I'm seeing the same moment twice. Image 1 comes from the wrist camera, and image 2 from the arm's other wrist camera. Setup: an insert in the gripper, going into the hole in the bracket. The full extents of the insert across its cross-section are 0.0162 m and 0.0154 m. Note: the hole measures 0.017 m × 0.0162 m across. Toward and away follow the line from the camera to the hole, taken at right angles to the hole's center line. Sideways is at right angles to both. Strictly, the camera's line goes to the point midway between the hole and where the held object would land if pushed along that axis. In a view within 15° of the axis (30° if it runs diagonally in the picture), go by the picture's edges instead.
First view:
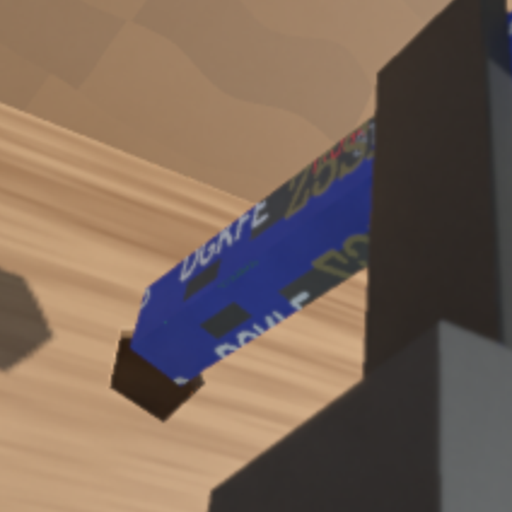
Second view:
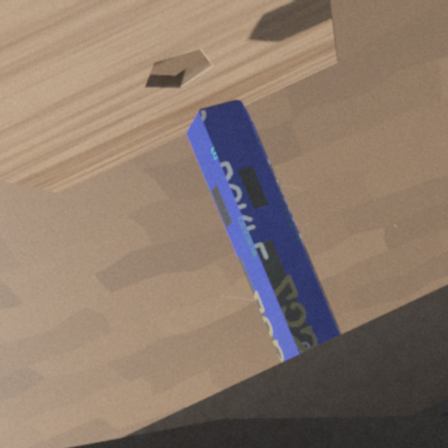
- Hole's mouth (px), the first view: [156, 368]
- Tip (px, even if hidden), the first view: [173, 334]
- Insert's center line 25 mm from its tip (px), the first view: [258, 275]
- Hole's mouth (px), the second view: [179, 71]
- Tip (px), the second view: [217, 115]
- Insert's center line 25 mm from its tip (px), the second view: [257, 210]
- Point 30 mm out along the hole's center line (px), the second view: [233, 184]
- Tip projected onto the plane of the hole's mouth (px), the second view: [192, 62]
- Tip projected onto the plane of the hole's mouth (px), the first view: [133, 369]
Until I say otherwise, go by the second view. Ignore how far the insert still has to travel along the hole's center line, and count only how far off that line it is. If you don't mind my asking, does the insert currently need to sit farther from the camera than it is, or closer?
farther
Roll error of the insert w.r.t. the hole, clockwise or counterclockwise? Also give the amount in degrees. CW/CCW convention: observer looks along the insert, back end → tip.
2° clockwise
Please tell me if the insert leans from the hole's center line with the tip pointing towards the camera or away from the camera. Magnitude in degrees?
4° away
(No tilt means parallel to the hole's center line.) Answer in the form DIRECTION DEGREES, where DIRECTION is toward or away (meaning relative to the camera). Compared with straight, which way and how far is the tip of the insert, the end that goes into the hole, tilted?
away 4
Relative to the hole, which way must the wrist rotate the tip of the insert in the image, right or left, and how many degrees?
Left, 3 degrees
